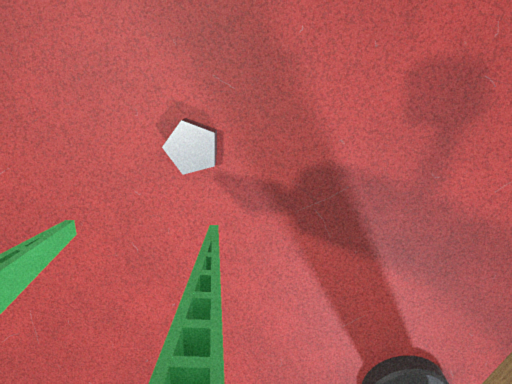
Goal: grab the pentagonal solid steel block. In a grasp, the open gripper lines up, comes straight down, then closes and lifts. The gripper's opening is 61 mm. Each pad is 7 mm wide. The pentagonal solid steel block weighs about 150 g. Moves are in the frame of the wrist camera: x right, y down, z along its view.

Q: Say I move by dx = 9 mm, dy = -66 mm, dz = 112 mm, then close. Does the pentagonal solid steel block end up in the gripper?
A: No.
